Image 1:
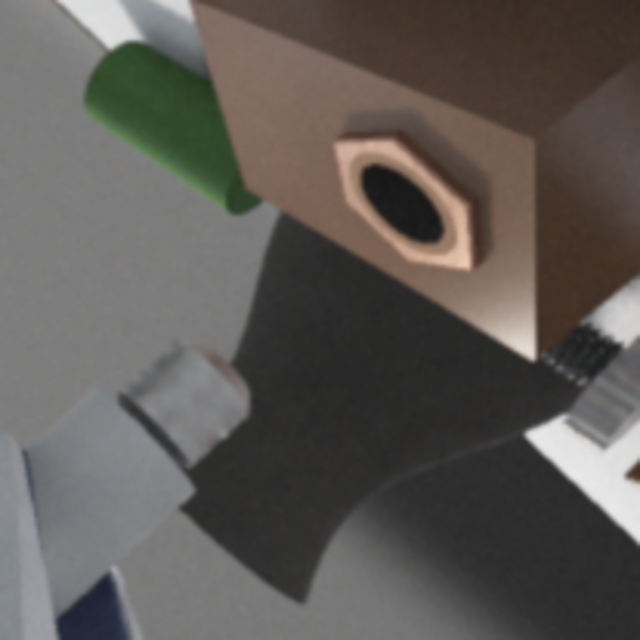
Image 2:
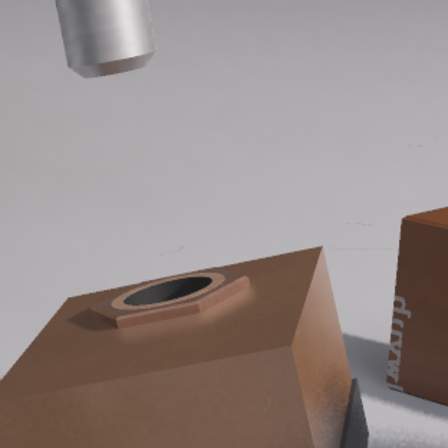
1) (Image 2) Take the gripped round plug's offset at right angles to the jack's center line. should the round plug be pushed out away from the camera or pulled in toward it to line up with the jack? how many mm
pulled in toward the camera, 3 mm
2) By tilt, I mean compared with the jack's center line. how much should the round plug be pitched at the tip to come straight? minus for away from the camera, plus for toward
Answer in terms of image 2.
-1.5°
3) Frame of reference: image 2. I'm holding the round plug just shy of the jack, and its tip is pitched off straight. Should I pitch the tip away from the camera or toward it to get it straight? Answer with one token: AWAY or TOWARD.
AWAY
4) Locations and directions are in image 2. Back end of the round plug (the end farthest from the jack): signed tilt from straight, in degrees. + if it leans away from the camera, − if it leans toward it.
1.5°
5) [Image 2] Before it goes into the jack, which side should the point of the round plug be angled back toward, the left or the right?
It should be angled back toward the right.
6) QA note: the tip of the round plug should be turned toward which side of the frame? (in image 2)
Right
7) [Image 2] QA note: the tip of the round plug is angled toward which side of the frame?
Left
